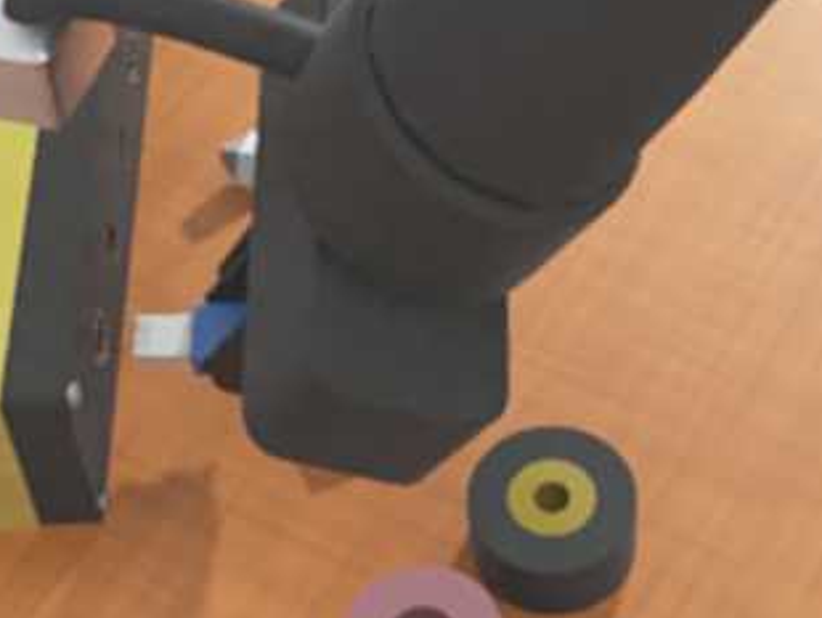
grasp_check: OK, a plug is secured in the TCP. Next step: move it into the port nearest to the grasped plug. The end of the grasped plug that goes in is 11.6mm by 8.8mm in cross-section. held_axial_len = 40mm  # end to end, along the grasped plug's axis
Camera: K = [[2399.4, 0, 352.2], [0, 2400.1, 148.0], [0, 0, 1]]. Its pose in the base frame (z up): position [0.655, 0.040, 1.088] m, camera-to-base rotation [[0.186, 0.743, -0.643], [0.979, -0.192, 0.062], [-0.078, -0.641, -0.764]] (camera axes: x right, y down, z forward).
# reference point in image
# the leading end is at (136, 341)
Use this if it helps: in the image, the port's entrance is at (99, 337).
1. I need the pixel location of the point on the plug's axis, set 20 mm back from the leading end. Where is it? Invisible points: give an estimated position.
(212, 339)

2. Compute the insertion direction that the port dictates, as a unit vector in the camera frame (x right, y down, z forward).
[-1.00, 0.03, 0.08]

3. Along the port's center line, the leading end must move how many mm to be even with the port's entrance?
9.4 mm

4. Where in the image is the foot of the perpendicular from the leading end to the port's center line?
(135, 336)

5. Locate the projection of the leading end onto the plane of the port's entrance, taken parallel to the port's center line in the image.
(100, 342)

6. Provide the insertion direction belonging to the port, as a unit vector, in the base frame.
[-0.21, -0.98, 0.00]

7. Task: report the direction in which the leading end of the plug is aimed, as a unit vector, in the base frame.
[-0.21, -0.98, 0.00]

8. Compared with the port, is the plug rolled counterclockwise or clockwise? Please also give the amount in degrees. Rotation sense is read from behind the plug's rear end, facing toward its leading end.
Can't tell exactly from this view: probably between 17° clockwise and 12° counterclockwise. I'd look again from closer, or from another side.

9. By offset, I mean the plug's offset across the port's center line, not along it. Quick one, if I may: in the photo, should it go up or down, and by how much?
Up, 1.4 mm

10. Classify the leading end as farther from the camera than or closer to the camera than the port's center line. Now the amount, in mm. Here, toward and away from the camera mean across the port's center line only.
Hard to tell from this view: probably between 4.0 mm closer and 12.0 mm farther. A closer look or another angle would help.
